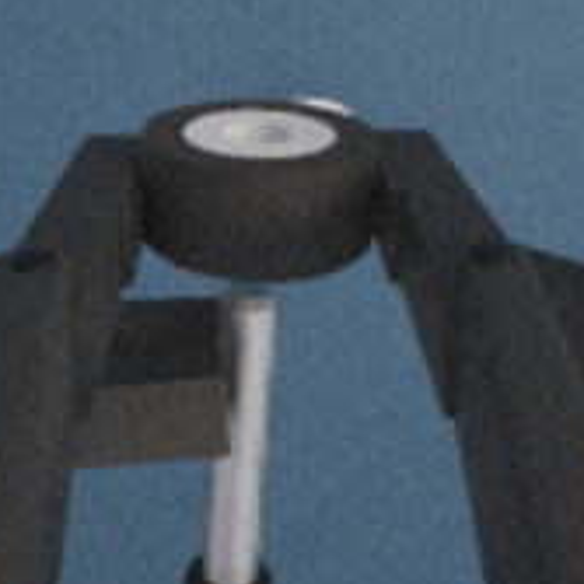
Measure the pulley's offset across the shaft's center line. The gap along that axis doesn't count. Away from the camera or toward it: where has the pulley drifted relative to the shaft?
Toward it
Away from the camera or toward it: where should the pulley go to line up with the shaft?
Away from it
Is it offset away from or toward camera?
Toward
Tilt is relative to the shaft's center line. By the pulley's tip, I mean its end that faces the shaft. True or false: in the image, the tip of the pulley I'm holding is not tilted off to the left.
True
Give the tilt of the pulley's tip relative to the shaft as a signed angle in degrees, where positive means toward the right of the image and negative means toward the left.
+2.2°
